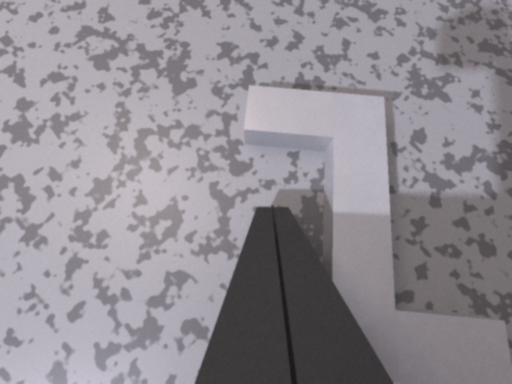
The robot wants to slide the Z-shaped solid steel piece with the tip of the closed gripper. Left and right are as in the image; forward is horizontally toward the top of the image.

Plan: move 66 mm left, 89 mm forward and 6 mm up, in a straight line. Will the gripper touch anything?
No
